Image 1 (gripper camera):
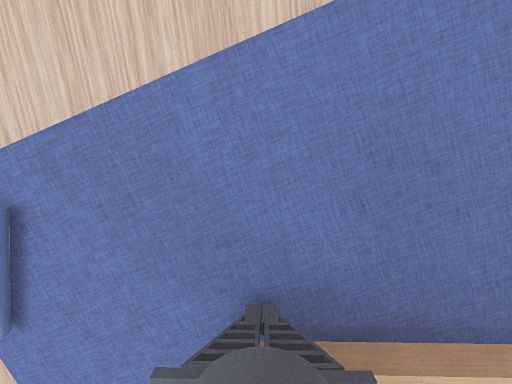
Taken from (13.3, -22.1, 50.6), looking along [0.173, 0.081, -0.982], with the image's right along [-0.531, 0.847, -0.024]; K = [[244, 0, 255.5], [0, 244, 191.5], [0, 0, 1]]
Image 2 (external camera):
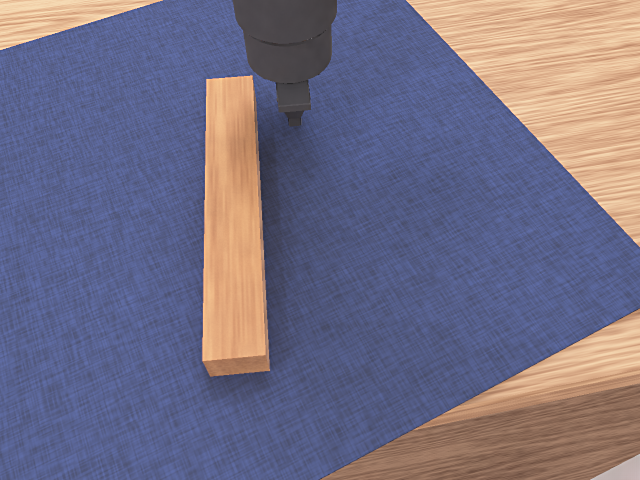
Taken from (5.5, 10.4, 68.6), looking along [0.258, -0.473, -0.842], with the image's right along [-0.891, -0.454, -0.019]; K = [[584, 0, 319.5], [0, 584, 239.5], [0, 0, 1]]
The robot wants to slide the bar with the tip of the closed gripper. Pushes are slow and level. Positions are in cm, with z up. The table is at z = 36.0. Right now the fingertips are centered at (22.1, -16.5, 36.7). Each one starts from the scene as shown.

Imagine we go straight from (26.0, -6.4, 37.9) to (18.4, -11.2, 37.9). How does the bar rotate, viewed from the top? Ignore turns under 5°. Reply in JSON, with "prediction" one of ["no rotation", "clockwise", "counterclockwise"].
{"prediction": "clockwise"}

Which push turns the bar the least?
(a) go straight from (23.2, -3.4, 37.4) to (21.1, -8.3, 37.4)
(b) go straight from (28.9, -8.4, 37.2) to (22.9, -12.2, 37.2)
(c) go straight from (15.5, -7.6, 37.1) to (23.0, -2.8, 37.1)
(a)

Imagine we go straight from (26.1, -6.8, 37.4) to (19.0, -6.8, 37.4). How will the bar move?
It slides along with almost no turn.
